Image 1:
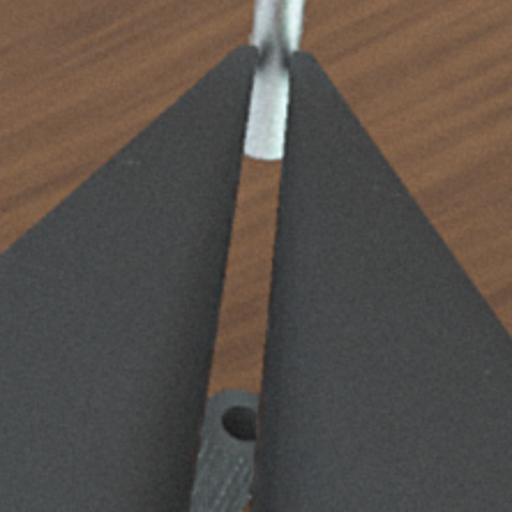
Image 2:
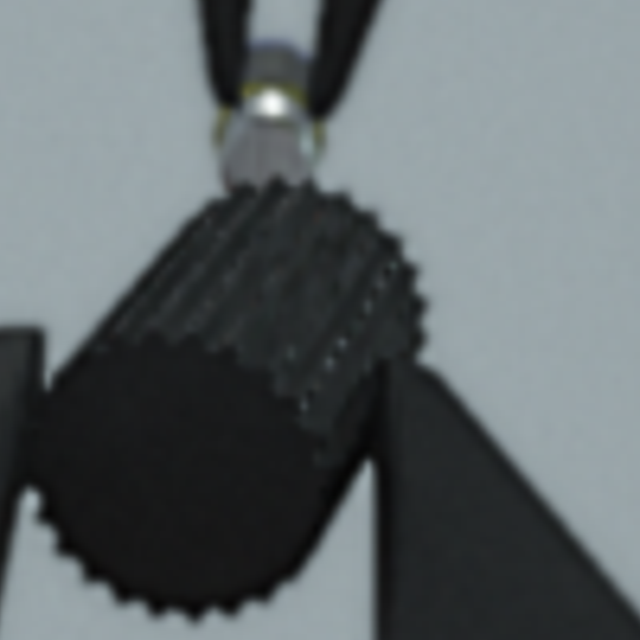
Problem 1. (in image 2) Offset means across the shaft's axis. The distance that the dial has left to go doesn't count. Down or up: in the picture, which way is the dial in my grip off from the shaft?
down
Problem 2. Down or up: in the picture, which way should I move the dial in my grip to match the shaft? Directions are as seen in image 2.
up
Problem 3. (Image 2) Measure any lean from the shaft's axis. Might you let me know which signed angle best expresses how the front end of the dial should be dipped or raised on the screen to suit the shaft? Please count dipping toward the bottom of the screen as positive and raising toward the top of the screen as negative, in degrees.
+12.9°
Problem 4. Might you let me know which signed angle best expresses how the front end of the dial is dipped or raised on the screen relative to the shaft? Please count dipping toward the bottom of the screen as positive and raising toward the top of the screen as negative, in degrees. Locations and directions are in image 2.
-12.9°
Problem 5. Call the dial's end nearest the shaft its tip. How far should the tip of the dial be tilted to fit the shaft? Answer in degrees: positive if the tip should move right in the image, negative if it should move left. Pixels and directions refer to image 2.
-13.8°
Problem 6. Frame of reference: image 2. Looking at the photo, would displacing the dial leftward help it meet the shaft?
Yes
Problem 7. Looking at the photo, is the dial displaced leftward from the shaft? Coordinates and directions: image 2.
No
